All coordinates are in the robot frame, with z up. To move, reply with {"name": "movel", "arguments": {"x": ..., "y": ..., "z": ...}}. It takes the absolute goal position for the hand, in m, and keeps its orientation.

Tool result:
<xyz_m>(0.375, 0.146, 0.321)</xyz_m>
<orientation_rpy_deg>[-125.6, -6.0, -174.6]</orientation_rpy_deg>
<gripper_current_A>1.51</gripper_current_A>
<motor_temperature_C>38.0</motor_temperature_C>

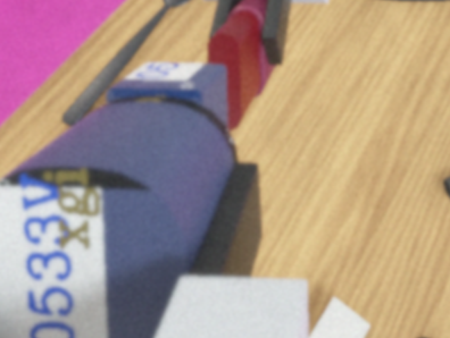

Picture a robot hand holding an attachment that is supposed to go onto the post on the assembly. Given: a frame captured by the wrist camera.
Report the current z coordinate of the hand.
0.321 m
